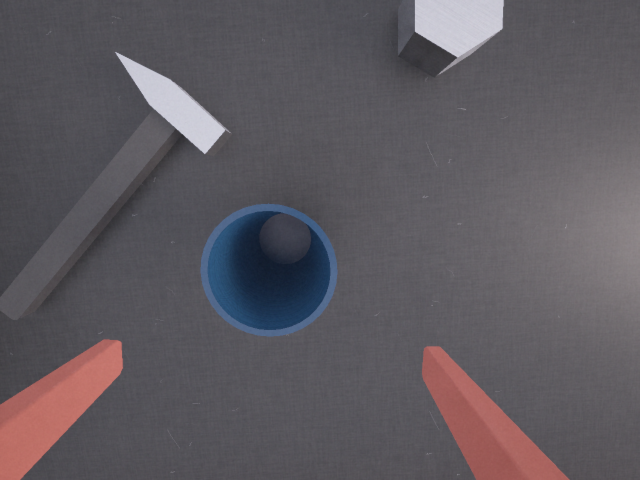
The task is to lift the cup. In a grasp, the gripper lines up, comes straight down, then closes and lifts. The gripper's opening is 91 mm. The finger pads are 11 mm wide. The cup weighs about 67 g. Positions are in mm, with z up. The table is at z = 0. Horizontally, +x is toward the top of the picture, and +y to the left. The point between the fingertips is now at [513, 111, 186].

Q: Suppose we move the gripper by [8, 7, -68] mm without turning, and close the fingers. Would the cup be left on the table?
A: Yes
